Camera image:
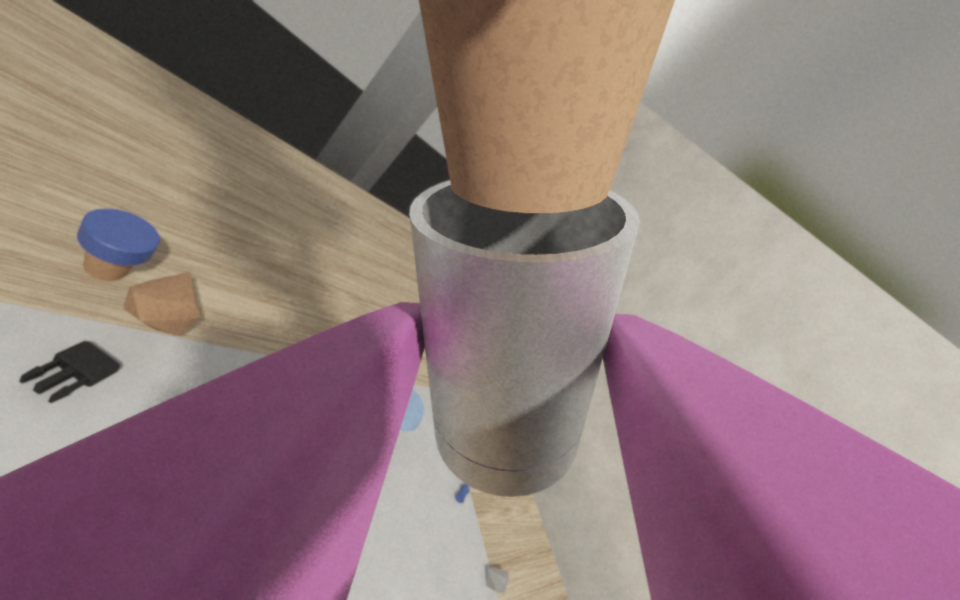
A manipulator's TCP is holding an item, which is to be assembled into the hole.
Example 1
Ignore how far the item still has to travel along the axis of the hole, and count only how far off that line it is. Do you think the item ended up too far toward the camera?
No
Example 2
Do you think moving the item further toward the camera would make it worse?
No
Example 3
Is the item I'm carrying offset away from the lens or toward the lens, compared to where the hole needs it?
It's offset away from the lens.
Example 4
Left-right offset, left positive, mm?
-0.7 mm
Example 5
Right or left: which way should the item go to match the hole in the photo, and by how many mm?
Left, 0.7 mm
